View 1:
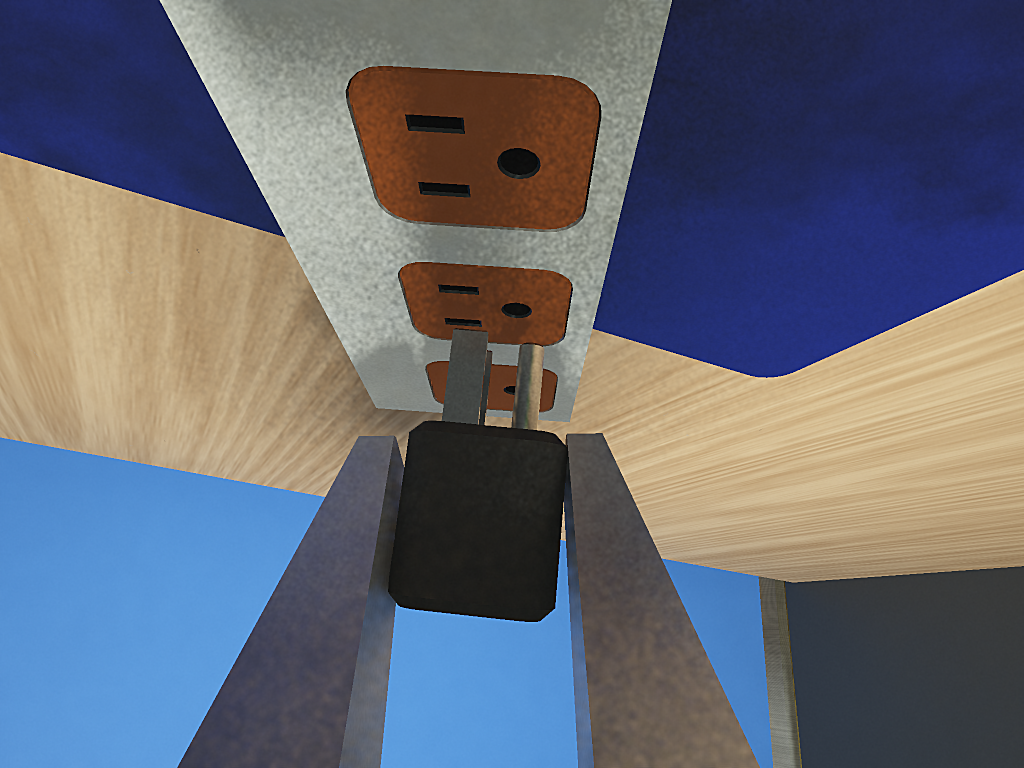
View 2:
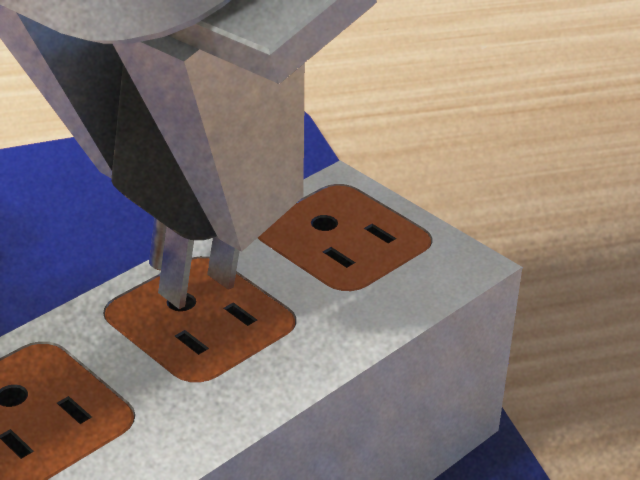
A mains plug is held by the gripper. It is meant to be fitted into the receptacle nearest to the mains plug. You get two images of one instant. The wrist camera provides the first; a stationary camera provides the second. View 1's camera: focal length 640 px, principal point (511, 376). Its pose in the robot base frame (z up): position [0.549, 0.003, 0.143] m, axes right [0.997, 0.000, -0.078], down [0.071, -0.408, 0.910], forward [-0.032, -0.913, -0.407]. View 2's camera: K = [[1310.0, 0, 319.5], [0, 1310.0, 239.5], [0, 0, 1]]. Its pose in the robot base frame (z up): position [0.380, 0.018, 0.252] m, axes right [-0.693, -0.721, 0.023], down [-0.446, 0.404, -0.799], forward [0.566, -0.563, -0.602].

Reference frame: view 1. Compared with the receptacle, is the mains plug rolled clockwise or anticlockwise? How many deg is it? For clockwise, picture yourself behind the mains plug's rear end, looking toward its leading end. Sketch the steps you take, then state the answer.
Across its leading end, its midline runs from (458, 339) to (544, 346)
Matched to the receptacle, that would run from (458, 338) to (544, 346)
So it's rolled about 1° anticlockwise
=> Anticlockwise, 1°
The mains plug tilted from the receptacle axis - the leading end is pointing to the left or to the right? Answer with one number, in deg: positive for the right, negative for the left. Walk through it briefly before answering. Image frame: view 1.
Leading end at (501, 342)
30 mm back along its center line: (483, 503)
If it were straight, that would be at (486, 499)
The difference has a component of 1.8 px to the left
At about 5.75 px/mm, that's 1.8 / 5.75 = 0.3 mm
Its rear end leans asin(0.3 / 30) = 1° that way, so its leading end points to the right
=> 1
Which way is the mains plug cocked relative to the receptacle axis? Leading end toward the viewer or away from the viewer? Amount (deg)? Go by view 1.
Toward, 10°
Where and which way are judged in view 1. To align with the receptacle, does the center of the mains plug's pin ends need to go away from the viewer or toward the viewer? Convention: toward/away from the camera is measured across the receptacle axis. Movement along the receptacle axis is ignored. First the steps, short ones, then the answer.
View 1: leading end at (501, 342), receptacle at (486, 308)
View 2: leading end at (179, 279), receptacle at (199, 315)
Let g be the gap along the axis, d the offset away from view 1's camera, and s the offset to the right in view 1
s ≈ 3.4 mm
In view 1 it looks 6.1 mm out along the axis: 0.87 g + 0.5 d - 0.01 s = 6.1
In view 2 it looks -3.8 mm across the axis (right is positive): 0.83 d - 0.56 s = -3.8
Solving: g = 8.4 mm, d = -2.3 mm
=> Away
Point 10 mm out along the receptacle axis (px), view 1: (482, 354)
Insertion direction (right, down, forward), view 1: [0.08, -0.91, 0.41]
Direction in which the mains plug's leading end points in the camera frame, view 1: [0.10, -0.97, 0.24]
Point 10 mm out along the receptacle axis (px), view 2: (198, 276)
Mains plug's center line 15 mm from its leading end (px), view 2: (188, 214)
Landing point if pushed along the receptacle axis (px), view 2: (181, 311)
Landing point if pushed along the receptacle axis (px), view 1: (504, 304)
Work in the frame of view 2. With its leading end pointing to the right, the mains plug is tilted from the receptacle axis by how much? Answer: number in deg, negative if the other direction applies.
-9
